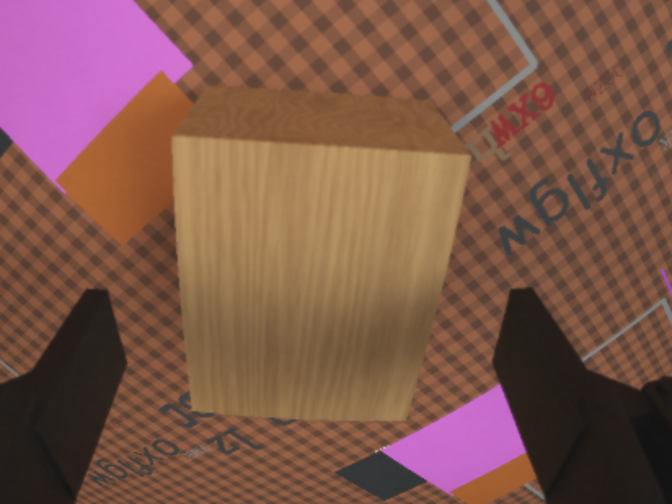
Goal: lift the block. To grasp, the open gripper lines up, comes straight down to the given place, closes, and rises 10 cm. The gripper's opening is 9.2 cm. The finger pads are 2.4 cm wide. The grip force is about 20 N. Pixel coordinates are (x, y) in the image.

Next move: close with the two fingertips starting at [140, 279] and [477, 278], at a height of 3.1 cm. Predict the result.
It's held firmly, and lifts cleanly.
